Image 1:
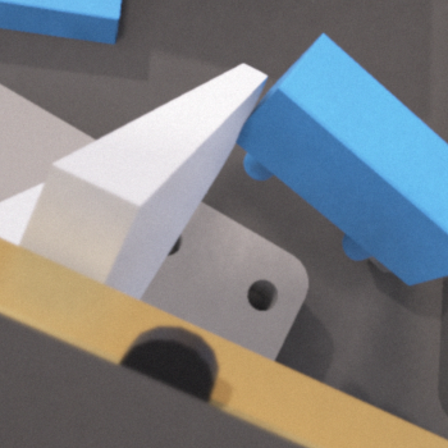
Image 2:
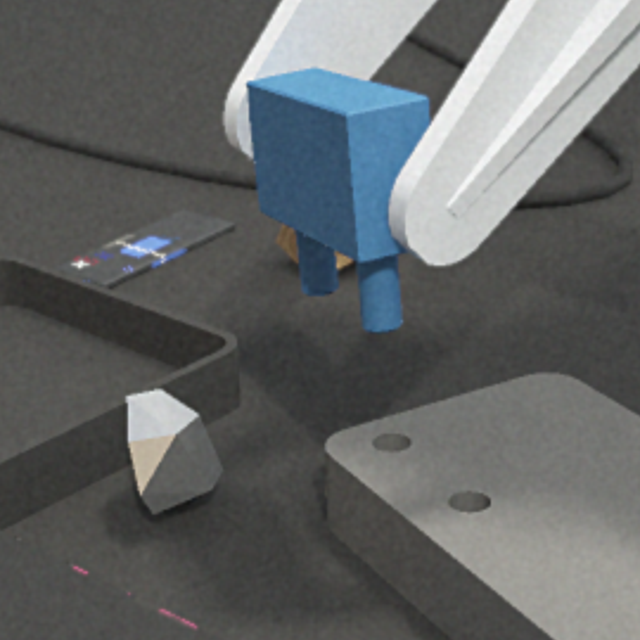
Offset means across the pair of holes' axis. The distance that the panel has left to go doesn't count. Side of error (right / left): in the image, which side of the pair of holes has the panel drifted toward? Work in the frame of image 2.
Left
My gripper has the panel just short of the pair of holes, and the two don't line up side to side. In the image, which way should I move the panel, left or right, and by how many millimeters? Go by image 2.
Right, 14.0 mm
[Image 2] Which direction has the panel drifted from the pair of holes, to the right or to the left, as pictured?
It has drifted to the left.
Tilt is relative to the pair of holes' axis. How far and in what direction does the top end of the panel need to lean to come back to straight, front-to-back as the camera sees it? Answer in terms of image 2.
6° toward the camera
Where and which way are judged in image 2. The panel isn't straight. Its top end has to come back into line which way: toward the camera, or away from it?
toward
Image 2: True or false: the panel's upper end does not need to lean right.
false
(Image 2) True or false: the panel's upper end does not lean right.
true
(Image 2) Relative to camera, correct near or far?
Near
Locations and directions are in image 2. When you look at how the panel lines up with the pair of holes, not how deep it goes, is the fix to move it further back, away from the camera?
No
